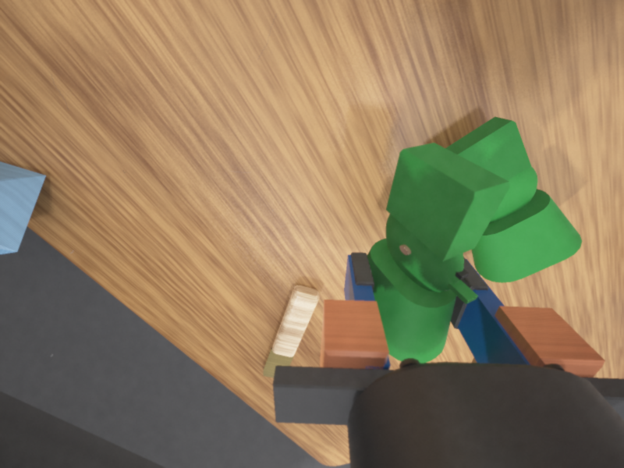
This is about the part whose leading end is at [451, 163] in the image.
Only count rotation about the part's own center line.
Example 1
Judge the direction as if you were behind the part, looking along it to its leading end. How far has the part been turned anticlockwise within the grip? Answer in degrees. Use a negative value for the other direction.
-27.2
